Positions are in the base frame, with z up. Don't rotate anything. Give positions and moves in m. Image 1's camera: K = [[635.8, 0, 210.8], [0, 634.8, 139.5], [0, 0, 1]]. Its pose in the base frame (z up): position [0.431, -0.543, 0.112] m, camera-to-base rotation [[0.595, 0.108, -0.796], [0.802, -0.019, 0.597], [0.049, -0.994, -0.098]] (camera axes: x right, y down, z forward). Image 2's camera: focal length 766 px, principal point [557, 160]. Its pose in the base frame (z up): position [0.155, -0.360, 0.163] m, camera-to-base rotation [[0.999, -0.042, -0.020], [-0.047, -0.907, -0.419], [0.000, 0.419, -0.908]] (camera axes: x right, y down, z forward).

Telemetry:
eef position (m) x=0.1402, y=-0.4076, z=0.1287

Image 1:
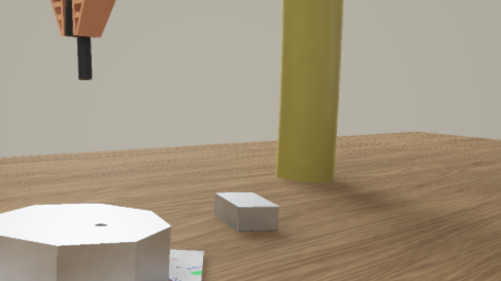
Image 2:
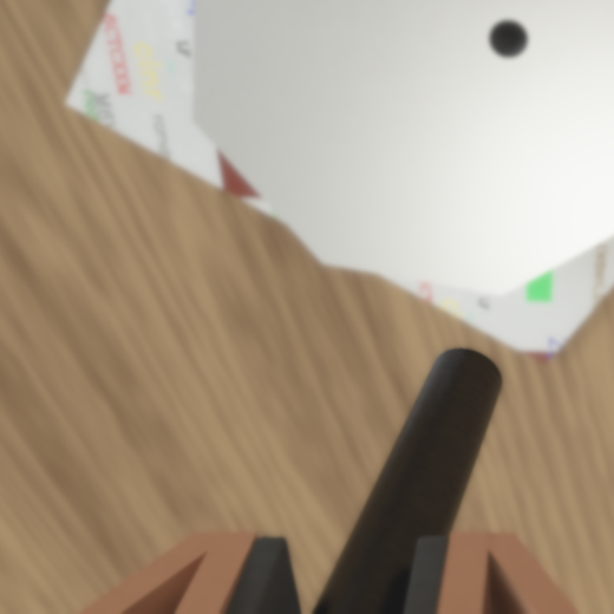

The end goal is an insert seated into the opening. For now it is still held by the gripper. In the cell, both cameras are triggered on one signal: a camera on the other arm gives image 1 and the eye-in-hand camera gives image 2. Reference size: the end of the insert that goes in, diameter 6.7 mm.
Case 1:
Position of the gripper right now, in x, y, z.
x=0.1402, y=-0.4076, z=0.1287
